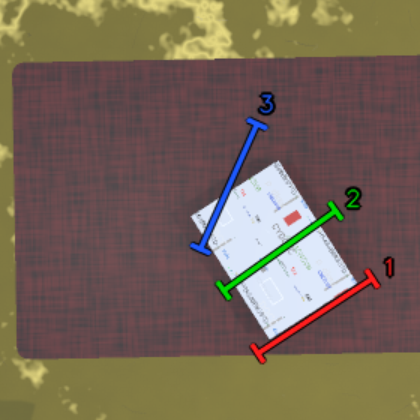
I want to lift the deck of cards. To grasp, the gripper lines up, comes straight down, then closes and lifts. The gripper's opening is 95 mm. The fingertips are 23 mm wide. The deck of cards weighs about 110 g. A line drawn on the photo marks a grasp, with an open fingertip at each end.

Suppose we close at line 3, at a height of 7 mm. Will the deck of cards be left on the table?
Yes.
